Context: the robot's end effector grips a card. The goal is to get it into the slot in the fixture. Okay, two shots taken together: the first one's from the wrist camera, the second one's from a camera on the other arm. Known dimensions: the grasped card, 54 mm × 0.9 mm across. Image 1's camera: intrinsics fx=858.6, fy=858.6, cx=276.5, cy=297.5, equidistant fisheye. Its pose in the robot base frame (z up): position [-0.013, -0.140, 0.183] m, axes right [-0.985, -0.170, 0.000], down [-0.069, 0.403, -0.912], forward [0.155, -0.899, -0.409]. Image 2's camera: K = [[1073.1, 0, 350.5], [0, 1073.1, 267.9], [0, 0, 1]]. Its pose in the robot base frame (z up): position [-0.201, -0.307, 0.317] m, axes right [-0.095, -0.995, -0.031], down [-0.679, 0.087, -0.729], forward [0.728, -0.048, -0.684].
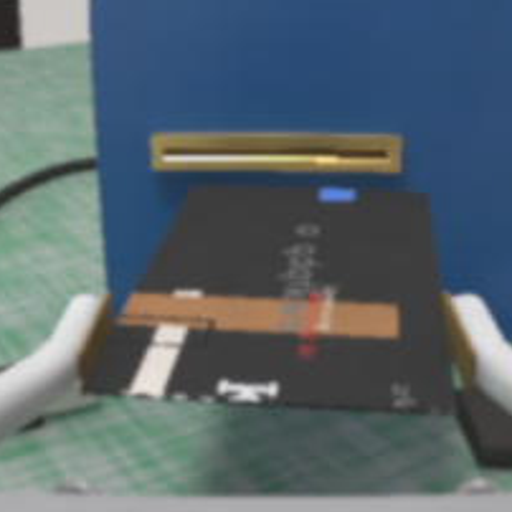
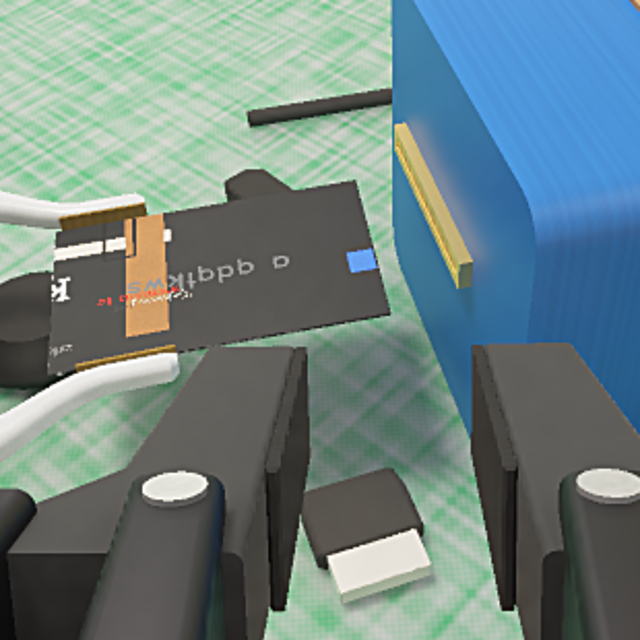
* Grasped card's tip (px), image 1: (309, 189)
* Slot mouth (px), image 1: (275, 153)
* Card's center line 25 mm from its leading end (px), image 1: (300, 232)
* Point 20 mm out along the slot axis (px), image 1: (273, 176)
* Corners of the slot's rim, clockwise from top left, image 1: (163, 148), (388, 150), (388, 160), (163, 158)
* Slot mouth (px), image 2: (423, 201)
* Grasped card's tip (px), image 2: (372, 242)
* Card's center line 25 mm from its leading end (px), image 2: (280, 259)
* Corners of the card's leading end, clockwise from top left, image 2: (356, 182), (390, 308), (390, 311), (357, 185)
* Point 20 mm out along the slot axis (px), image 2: (352, 214)
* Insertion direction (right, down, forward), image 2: [0.97, -0.18, 0.15]
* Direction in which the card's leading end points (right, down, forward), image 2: [0.98, -0.18, 0.05]
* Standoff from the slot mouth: 16.6 mm
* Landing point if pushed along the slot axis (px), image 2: (432, 231)
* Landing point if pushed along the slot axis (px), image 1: (308, 169)
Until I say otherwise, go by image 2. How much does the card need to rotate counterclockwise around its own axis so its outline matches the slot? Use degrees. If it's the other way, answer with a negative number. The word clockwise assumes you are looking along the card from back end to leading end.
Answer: 0
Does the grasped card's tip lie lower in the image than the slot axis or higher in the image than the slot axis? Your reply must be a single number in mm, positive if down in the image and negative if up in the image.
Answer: 8.5
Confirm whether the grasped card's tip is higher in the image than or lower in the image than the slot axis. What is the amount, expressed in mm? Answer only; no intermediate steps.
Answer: 8.5 mm lower
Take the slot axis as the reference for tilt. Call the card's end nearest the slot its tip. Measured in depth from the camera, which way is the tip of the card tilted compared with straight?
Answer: Toward the camera
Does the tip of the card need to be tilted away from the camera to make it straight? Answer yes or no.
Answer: yes
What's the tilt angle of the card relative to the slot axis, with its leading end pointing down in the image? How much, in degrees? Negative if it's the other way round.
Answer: 0
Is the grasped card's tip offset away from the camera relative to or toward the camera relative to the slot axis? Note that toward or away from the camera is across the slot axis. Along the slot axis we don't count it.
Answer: Toward
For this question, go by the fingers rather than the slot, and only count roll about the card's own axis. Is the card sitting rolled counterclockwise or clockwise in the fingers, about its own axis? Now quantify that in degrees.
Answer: 0°
